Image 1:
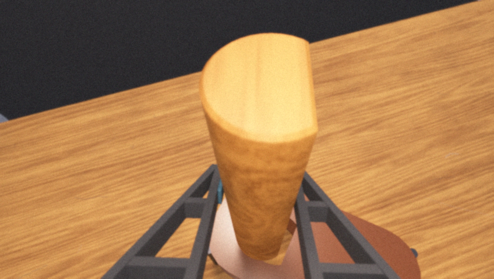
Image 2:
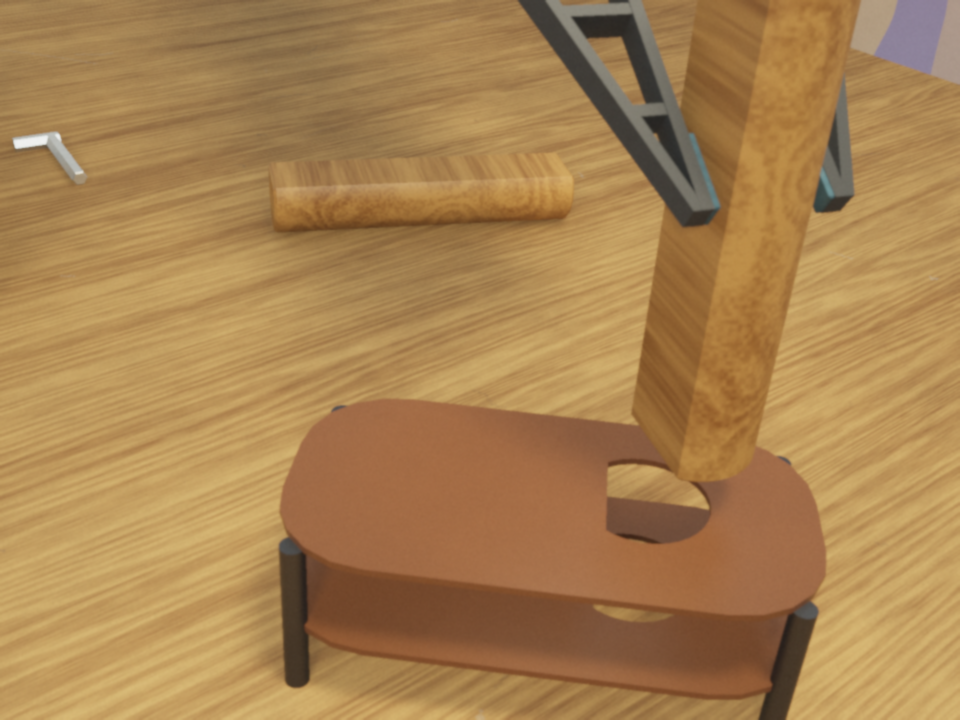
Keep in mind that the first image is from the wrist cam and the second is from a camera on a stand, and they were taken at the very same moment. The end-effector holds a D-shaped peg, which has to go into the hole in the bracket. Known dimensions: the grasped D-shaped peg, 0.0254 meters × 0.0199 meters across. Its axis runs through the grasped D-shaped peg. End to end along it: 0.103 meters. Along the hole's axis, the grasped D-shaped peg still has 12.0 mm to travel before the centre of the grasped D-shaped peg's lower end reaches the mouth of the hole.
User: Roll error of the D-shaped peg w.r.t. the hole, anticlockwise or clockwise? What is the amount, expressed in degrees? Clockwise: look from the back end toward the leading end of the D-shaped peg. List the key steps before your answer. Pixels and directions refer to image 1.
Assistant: Across its leading end, its midline runs from (243, 231) to (281, 233)
Matched to the hole, that would run from (245, 224) to (279, 241)
So it's rolled about 24° anticlockwise
So: Anticlockwise, 24 degrees
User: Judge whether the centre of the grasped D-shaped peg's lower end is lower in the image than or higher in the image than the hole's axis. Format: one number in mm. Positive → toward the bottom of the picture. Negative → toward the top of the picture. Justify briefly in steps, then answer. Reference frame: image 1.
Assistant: Leading end at (262, 232), hole at (275, 237)
Gap along the axis ≈ 12.0 mm
Pushed straight in, it lands at (261, 238)
Its miss has a component of 0.7 px toward the bottom of the picture
Scale that way ≈ 2.0 px/mm
Offset = 0.7 / 2.0 = 0.4 mm
So: 0.4
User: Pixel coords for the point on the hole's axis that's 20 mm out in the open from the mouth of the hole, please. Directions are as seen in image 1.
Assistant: (278, 227)
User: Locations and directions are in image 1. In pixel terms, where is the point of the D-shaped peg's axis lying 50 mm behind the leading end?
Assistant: (264, 193)
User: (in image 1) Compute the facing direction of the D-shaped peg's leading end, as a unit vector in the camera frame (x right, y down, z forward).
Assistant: [0.01, 0.53, 0.85]
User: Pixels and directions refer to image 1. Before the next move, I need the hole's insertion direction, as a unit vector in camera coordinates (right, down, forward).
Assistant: [0.01, 0.53, 0.85]
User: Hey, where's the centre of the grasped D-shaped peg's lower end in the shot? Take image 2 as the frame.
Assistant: (686, 443)
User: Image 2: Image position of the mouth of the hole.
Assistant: (645, 499)
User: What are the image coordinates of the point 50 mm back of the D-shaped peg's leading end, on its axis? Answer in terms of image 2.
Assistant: (733, 206)
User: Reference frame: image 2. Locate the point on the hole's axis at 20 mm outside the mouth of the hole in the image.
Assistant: (659, 416)
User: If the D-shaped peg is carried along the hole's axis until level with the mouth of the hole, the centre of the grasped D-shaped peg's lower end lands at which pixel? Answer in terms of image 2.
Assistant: (677, 491)
